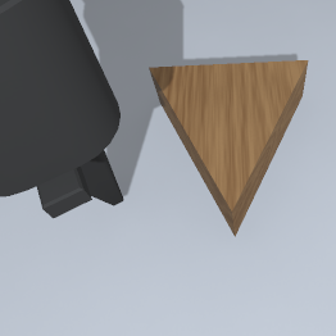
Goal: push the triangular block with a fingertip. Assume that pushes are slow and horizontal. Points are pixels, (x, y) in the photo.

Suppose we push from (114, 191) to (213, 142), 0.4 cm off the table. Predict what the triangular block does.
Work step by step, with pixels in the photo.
In the photo, it goes mostly right.
The center of mass is at (230, 122). Projected to the push's height, it's at (231, 133).
The push's line passes through the center of mass.
Pushing right, through the center of mass, slides it with almost no turn.
Answer: It slides along with almost no turn.
